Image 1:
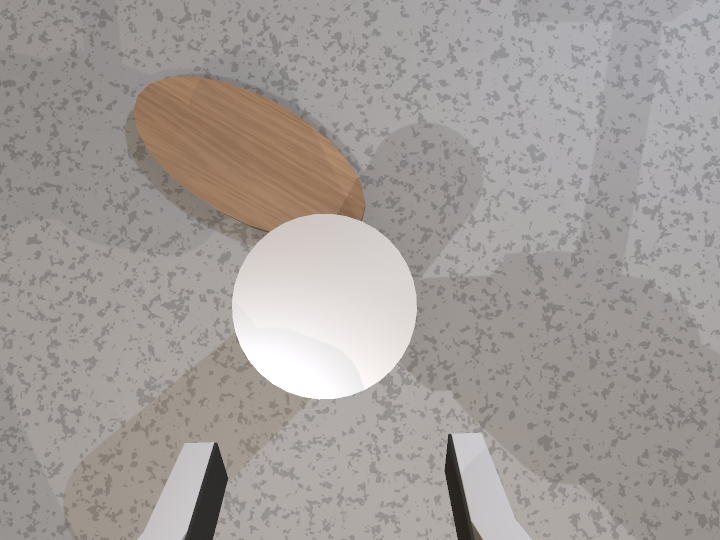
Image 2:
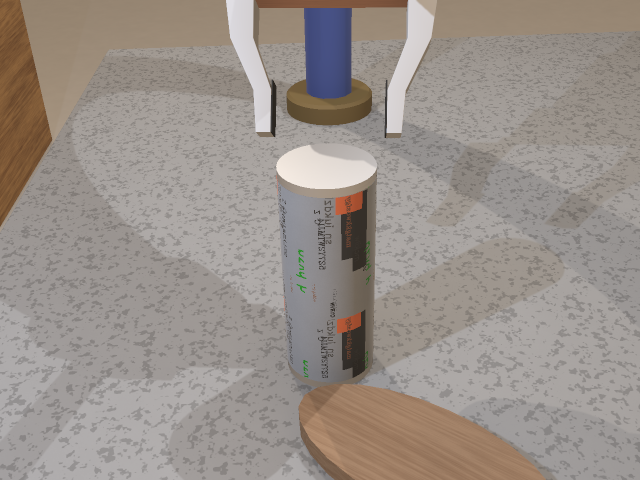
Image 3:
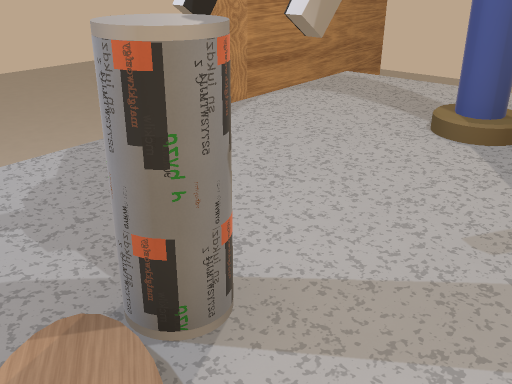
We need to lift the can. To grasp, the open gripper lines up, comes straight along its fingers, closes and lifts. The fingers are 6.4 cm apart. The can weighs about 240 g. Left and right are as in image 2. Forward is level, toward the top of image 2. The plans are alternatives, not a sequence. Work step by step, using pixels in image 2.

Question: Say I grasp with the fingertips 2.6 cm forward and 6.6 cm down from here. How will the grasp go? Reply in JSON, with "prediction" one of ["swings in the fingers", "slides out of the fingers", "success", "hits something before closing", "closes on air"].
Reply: Open fingertips: (281, 211) and (379, 212)
Their height above the table: 6.5 cm
Way in: clear.
Between the pads: nothing. They close 4.4 cm to the side of it.
Answer: {"prediction": "closes on air"}

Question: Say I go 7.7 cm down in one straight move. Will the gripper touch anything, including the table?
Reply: Path of the gripper's tip: (328, 135) to (330, 247)
Height above the table: 13.1 cm to 5.4 cm
Nothing is in the way.
Answer: No.

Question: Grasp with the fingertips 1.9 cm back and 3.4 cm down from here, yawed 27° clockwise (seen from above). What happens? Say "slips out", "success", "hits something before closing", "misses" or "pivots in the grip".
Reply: Open fingertips: (284, 190) and (379, 216)
Their height above the table: 9.7 cm
Way in: a finger hits the can at (375, 211).
Answer: hits something before closing

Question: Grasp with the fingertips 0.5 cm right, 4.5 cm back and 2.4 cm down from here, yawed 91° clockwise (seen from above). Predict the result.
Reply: Open fingertips: (335, 242) and (343, 182)
Their height above the table: 10.7 cm
Way in: clear.
The fingers overlap it by 3.3 cm from their tips.
Width at the pads: 5.2 cm
Once gripped, the pads press on it head-on.
Weight: about 240 g
Center of mass: (328, 269)
The pads can hold that.
Answer: It's held firmly, and lifts cleanly.

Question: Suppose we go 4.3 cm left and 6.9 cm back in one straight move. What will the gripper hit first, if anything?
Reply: Path of the gripper's tip: (328, 135) to (245, 194)
Height above the table: 13.1 cm to 13.1 cm
After 2.5 cm, a finger hits the can at (364, 150).
Answer: The can

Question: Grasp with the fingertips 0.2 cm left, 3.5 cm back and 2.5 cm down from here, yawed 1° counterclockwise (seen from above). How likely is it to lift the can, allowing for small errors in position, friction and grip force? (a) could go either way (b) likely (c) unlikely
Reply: Open fingertips: (269, 202) and (384, 203)
Their height above the table: 10.6 cm
Way in: clear.
The fingers overlap it by 3.3 cm from their tips.
Width at the pads: 5.2 cm
Once gripped, the pads press on it about 5° from head-on.
Weight: about 240 g
Center of mass: (328, 269)
The pads can hold that.
Answer: b
